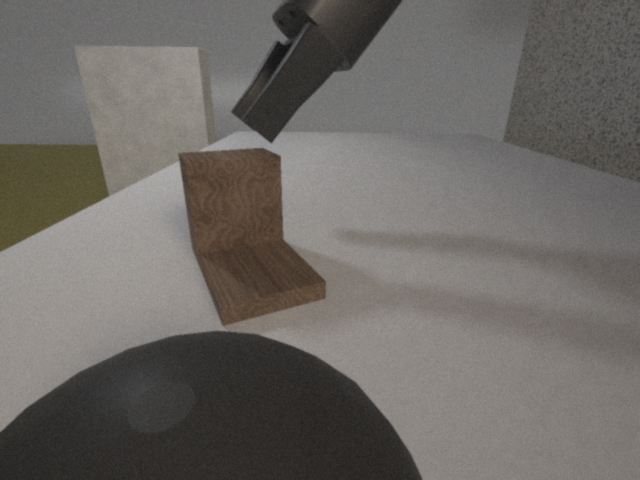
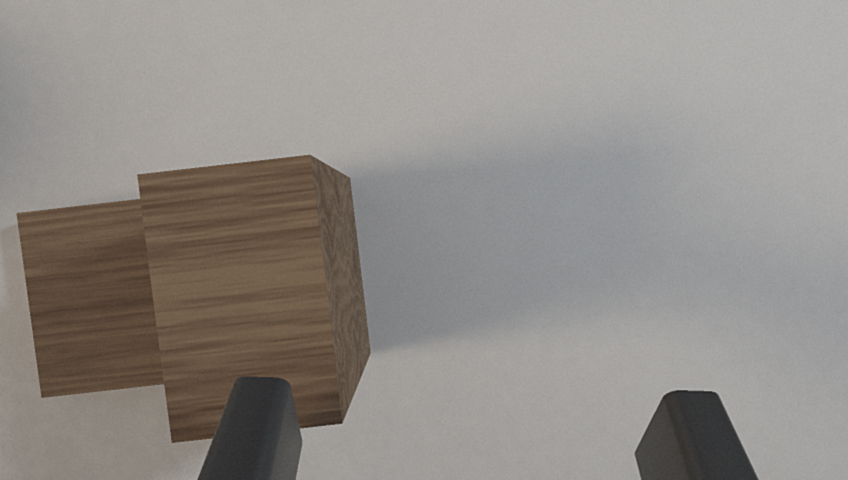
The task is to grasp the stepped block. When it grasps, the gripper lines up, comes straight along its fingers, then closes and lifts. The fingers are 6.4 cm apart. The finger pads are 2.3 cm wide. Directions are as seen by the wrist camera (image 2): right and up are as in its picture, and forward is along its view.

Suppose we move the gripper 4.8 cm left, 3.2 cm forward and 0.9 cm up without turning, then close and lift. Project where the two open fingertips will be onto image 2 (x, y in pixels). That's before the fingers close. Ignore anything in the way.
[121, 335] and [393, 344]

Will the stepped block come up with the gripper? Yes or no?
Yes
